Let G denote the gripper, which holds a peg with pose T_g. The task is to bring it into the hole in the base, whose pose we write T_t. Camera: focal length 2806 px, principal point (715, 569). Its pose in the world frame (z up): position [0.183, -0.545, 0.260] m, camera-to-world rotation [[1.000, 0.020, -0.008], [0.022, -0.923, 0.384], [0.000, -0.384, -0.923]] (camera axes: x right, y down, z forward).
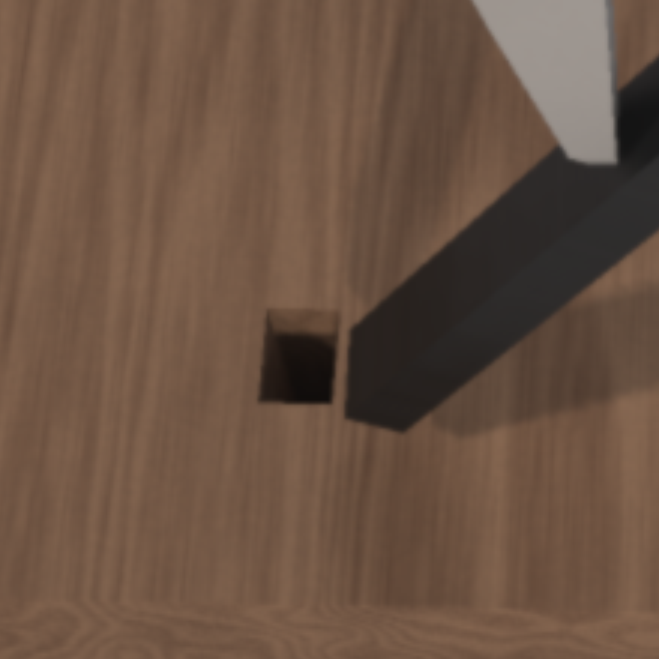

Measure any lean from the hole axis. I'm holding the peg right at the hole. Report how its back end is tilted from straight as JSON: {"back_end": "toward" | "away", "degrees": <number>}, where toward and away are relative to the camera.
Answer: {"back_end": "toward", "degrees": 11}

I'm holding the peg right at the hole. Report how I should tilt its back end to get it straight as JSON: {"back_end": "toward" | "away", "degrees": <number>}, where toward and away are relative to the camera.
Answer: {"back_end": "away", "degrees": 11}

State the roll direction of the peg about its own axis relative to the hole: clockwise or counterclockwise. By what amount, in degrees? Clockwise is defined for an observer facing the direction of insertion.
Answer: Counterclockwise, 1 degree

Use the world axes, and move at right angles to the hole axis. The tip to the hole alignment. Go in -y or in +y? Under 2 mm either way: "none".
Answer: +y

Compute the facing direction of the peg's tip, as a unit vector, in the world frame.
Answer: [-0.54, -0.01, -0.84]

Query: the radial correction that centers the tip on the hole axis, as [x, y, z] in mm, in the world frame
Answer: [-7.3, 5.6, 0.0]

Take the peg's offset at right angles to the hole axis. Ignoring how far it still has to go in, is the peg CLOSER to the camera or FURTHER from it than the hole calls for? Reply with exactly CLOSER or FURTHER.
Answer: CLOSER

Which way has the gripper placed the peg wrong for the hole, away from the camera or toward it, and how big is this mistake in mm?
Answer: Toward the camera, 7.6 mm.

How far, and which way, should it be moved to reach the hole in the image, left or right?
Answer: 5.3 mm left

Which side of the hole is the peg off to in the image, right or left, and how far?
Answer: Right, 5.3 mm

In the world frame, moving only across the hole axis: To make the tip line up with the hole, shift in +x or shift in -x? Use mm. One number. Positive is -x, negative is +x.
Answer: 7.3

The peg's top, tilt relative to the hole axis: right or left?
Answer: Right

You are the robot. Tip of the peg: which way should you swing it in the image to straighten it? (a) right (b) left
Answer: a

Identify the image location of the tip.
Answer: (375, 382)

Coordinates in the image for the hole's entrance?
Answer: (299, 356)

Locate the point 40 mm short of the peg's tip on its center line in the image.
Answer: (638, 161)

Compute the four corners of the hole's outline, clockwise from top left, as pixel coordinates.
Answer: (266, 308), (340, 309), (332, 404), (257, 403)

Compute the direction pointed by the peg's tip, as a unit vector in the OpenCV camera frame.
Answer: [-0.54, 0.32, 0.78]

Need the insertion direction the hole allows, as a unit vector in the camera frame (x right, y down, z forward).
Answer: [0.00, 0.38, 0.92]

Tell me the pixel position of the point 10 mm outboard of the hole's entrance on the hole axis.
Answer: (281, 298)

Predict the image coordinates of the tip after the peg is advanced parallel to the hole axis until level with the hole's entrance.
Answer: (384, 419)
